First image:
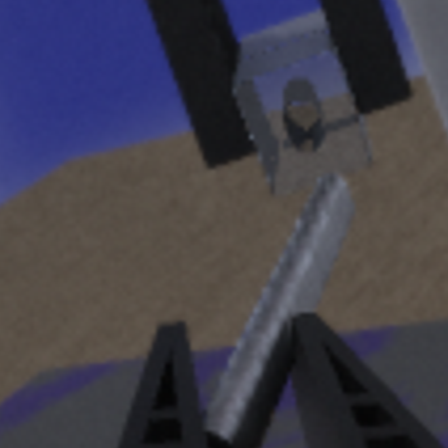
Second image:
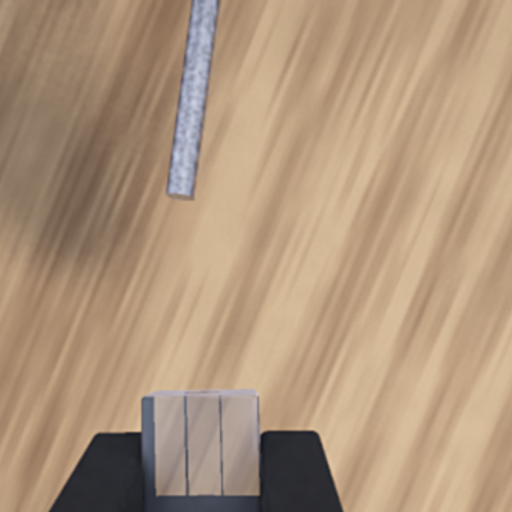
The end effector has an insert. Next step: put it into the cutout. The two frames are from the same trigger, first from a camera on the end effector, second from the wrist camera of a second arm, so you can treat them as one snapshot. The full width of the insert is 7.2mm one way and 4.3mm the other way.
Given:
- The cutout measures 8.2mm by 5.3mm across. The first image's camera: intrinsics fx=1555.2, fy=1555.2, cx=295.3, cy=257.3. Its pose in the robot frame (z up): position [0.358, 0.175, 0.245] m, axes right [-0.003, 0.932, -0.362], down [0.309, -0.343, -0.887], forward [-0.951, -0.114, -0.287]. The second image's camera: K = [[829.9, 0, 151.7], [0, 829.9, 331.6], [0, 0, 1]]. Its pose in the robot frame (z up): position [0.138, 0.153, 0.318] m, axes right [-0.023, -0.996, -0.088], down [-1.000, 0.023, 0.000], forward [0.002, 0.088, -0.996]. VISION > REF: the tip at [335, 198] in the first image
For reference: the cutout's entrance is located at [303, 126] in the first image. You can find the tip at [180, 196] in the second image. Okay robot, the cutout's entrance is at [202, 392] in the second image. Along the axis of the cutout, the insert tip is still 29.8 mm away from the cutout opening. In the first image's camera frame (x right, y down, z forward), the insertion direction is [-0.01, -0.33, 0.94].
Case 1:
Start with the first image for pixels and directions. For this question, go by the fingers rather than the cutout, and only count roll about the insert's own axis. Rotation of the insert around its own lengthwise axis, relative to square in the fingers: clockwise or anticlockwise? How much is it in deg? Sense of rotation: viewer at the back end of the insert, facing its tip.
Anticlockwise, 19 deg

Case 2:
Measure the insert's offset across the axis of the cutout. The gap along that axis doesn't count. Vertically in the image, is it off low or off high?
Low

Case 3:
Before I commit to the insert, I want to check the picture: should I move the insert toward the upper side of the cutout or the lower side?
Move it toward the upper side in the picture.

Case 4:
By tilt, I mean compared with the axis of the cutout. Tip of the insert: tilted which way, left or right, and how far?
10° to the right

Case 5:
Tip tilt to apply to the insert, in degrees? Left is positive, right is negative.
+10°
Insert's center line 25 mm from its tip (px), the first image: [306, 263]
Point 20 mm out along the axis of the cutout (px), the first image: [305, 163]
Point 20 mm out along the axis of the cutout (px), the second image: [199, 257]
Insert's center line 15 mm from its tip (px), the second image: [193, 99]
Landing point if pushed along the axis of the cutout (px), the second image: [184, 391]
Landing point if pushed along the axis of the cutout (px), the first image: [329, 140]
